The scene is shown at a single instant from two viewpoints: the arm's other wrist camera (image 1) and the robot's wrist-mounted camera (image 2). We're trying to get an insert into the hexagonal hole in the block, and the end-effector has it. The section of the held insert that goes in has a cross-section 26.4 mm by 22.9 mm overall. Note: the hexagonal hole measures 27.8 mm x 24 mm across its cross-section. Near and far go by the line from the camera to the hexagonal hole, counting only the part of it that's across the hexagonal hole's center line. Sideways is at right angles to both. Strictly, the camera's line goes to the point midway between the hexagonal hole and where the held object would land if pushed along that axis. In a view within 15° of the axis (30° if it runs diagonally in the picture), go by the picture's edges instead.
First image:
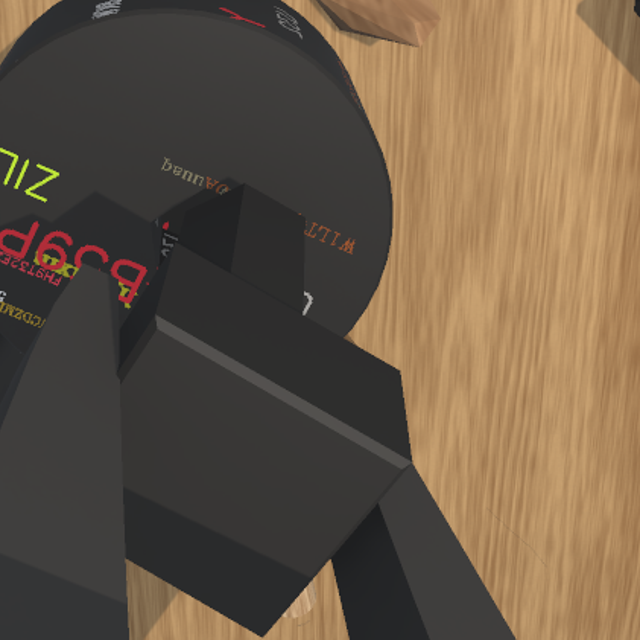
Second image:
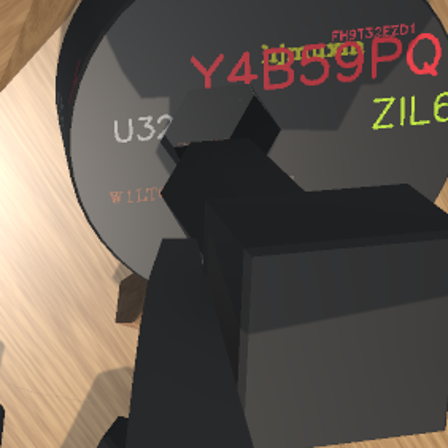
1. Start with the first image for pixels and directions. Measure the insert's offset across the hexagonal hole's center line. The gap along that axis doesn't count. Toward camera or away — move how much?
6 mm away from the camera.
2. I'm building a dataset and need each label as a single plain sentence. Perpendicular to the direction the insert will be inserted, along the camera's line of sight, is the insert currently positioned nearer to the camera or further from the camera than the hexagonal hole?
It is positioned nearer to the camera.
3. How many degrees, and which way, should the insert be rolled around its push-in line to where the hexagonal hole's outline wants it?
4° counterclockwise.
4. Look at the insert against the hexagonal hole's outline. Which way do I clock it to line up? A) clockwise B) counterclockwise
B
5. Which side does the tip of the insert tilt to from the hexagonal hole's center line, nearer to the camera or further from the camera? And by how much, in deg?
Further, 1 deg
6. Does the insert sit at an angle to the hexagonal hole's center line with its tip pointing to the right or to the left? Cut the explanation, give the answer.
Right
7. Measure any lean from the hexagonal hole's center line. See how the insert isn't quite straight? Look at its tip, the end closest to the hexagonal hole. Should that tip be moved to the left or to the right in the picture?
Left
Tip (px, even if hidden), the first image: (245, 241)
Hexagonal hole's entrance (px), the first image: (212, 248)
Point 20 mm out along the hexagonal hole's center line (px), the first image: (213, 303)
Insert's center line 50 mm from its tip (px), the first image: (221, 412)
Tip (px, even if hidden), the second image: (216, 186)
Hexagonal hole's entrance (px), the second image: (220, 135)
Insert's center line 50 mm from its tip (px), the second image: (311, 299)
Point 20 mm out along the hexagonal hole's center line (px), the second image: (243, 174)
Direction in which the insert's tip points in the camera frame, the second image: [-0.17, -0.25, 0.95]
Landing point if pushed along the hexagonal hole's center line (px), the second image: (207, 171)
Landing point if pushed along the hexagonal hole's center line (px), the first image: (243, 221)
